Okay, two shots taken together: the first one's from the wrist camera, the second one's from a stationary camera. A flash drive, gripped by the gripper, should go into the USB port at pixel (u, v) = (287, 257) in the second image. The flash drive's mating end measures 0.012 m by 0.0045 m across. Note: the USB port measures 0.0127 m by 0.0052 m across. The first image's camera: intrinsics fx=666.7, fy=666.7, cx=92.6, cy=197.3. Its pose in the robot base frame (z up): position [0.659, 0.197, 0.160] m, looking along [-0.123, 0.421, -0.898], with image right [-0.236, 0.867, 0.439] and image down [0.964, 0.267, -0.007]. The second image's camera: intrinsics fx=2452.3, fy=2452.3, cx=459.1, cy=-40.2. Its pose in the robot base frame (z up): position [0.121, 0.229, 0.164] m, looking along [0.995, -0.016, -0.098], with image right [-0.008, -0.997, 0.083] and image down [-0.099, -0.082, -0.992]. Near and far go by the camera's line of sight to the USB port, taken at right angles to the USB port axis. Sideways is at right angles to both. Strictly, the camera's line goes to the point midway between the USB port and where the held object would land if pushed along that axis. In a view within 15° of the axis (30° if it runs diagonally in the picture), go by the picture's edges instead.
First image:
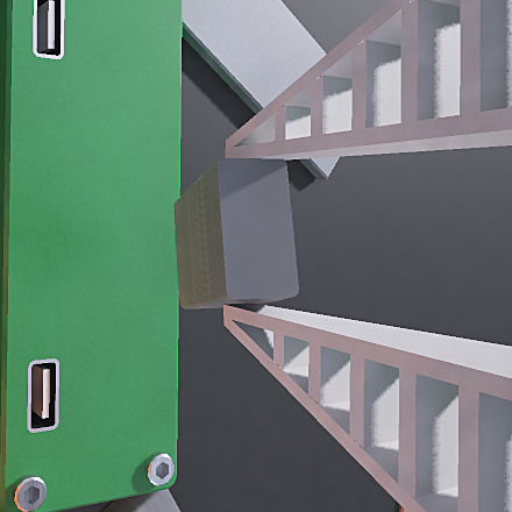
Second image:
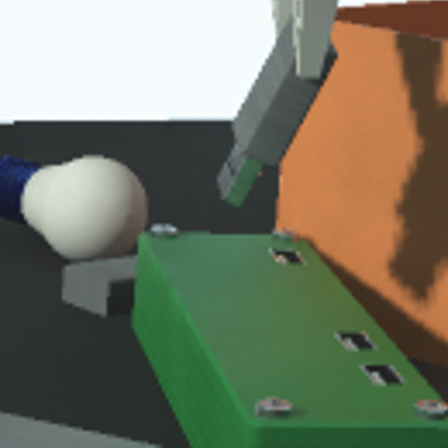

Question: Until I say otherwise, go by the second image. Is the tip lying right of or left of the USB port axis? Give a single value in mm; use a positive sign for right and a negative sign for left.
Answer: -14.4
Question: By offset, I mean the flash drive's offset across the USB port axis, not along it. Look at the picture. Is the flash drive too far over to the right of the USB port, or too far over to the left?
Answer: left
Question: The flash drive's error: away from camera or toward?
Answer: Toward the camera.
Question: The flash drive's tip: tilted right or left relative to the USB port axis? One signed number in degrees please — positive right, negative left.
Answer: -23
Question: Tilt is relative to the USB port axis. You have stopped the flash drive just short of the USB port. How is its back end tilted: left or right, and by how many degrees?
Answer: Right, 23°
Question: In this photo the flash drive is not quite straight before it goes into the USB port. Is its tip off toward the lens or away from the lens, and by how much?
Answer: Away from the lens, 7°
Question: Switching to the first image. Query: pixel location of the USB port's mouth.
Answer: [43, 395]
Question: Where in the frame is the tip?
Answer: [188, 261]
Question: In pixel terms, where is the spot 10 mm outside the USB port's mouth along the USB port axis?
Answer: [63, 409]
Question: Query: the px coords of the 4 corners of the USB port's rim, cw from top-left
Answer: [31, 364], [56, 361], [55, 425], [30, 429]
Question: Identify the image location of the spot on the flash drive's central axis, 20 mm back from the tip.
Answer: [215, 247]
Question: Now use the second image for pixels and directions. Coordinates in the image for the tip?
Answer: [228, 193]
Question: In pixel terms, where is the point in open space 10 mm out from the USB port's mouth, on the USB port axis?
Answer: [291, 214]
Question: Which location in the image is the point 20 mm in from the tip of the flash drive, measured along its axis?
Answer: [270, 116]
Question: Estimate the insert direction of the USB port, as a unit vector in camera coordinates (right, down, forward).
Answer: [-0.08, 0.99, 0.10]
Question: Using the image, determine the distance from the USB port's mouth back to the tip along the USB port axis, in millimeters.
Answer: 20.2
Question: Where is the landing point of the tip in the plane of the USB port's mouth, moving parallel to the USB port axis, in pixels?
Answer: [221, 284]
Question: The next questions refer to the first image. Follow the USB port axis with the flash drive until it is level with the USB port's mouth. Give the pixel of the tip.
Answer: [133, 253]
